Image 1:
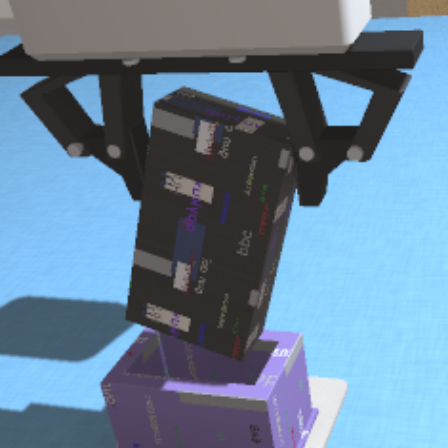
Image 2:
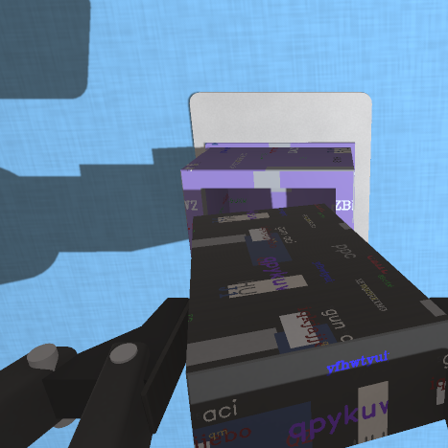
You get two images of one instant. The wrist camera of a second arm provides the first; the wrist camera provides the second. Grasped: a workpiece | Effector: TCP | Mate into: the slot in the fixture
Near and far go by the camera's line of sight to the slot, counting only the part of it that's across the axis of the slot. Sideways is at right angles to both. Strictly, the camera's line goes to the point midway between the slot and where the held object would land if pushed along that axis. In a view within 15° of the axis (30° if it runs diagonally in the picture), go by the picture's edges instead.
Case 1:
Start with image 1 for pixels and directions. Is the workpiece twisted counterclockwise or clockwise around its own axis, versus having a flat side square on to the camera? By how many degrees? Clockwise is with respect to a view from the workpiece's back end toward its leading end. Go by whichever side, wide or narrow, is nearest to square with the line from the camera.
18° clockwise
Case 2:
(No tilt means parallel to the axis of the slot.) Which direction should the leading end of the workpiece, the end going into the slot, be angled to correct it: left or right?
right
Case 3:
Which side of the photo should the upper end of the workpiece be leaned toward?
The left.
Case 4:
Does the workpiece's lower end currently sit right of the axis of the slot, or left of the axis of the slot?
left
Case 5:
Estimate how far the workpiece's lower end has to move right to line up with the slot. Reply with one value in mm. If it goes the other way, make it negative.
1
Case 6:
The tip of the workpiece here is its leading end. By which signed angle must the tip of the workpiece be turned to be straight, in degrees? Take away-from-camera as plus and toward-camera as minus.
-5°
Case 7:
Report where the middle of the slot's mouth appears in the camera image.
(203, 356)
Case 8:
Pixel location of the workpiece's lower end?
(195, 326)
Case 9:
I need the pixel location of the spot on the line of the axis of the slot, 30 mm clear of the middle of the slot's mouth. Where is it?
(189, 288)
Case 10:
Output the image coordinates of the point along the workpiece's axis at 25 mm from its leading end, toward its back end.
(206, 268)
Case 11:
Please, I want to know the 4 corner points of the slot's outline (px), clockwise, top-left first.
(158, 331), (279, 341), (254, 385), (125, 372)
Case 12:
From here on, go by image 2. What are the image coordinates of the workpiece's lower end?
(263, 238)
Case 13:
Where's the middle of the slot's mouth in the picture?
(270, 221)
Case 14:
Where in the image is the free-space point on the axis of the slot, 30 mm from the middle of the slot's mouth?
(256, 257)
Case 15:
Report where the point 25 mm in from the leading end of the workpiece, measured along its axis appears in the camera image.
(275, 266)
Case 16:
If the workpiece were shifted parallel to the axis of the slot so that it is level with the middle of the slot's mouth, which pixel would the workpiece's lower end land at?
(269, 223)
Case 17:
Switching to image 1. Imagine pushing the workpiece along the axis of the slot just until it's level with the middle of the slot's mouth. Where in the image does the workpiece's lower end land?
(201, 357)
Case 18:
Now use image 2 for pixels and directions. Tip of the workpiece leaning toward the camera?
No
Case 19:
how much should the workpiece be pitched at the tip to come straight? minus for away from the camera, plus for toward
+11°
